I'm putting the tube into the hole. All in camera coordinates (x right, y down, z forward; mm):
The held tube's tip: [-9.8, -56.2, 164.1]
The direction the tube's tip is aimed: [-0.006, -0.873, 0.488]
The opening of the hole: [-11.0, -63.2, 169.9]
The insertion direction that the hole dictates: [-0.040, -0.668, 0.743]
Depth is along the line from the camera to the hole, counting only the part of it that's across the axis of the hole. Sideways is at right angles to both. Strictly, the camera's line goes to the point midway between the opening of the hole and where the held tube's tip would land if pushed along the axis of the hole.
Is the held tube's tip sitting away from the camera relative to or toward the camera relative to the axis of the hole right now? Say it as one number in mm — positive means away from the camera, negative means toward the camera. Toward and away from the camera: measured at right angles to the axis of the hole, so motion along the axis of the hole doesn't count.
1.2
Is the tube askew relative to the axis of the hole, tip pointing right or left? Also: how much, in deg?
Right, 1°
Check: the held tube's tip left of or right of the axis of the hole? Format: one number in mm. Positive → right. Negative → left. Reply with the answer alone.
0.9
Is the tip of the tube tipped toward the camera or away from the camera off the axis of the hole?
Toward
